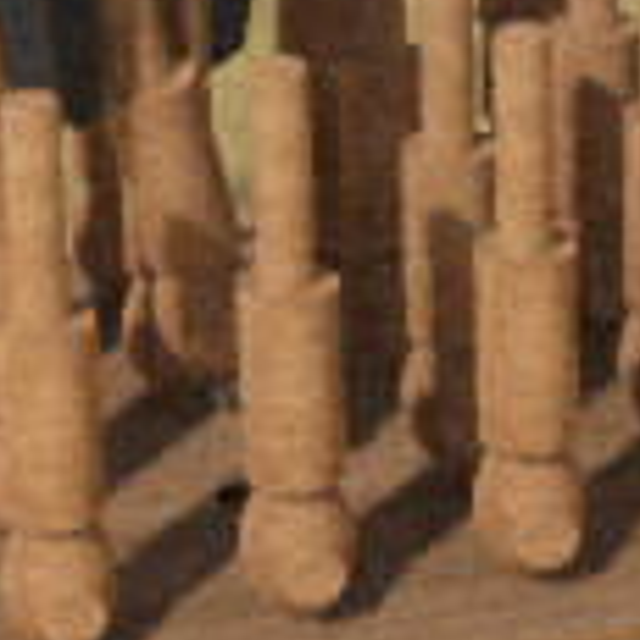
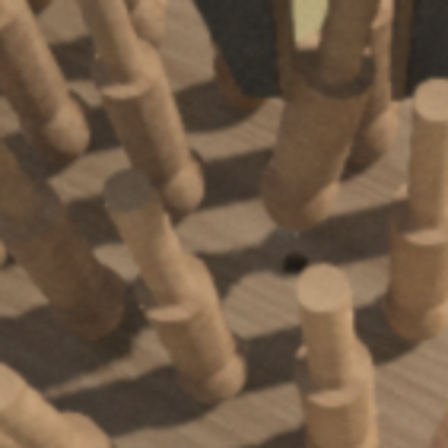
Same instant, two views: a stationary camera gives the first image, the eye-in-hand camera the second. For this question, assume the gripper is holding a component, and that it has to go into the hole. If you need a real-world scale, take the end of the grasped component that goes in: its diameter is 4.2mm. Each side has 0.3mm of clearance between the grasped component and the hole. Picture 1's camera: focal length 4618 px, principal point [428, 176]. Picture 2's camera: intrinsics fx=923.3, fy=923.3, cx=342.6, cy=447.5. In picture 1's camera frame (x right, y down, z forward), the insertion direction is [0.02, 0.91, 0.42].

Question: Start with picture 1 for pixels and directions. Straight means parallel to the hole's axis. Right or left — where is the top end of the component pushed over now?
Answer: It is pushed over to the left.
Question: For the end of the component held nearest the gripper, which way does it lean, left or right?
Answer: left
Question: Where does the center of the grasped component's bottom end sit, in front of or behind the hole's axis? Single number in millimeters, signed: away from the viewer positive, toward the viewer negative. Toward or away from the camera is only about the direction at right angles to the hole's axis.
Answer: 0.0
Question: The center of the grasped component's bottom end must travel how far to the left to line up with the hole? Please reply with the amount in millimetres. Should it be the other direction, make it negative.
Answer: 0.6
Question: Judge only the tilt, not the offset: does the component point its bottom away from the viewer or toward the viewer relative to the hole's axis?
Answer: Away
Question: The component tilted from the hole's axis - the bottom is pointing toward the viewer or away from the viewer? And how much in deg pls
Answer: Away, 8.9°
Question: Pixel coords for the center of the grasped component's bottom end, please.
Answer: [237, 403]
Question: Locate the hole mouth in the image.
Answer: [236, 494]
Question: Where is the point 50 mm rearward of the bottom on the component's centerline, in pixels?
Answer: [138, 49]
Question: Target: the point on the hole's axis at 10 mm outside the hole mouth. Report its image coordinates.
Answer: [233, 418]
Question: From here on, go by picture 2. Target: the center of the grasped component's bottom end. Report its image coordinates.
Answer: [287, 229]
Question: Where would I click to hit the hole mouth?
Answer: [295, 263]
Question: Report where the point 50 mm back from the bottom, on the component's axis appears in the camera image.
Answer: [341, 44]
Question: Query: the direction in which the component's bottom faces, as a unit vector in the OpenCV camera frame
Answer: [-0.20, 0.27, 0.94]
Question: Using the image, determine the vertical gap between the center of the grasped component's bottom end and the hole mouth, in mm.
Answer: 12.1 mm
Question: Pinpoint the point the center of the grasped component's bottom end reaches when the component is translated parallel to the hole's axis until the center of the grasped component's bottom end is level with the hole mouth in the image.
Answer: [293, 261]
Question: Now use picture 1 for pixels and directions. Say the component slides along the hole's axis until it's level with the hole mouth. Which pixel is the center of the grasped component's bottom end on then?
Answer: [241, 494]
